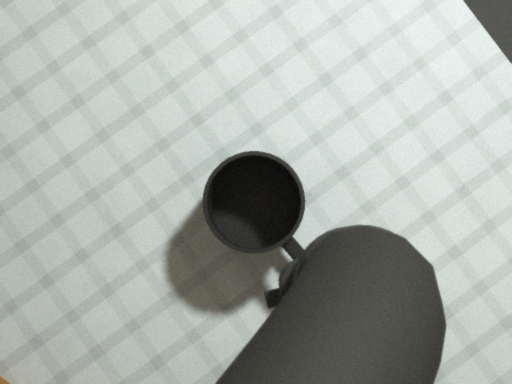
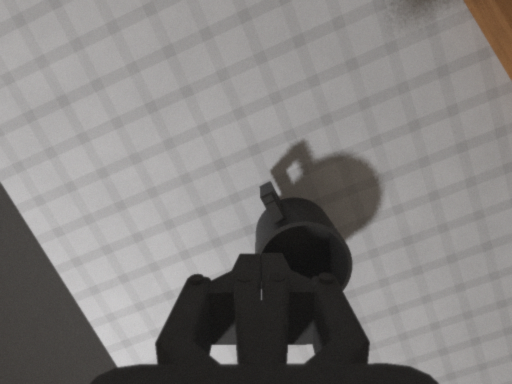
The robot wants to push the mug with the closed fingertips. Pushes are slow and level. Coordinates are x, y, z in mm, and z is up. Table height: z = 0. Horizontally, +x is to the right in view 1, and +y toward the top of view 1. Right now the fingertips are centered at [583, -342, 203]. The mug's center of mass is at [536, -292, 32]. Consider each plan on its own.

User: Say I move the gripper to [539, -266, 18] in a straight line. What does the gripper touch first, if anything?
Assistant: The mug

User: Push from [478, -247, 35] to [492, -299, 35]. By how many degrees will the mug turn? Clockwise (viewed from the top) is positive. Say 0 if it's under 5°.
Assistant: -33

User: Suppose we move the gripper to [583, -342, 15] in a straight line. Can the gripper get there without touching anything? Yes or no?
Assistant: No

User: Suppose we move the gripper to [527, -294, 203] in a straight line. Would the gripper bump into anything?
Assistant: No.

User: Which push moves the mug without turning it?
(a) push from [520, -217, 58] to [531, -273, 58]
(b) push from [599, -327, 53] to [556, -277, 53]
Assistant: (a)

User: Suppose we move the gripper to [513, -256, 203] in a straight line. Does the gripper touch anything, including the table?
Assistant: No.
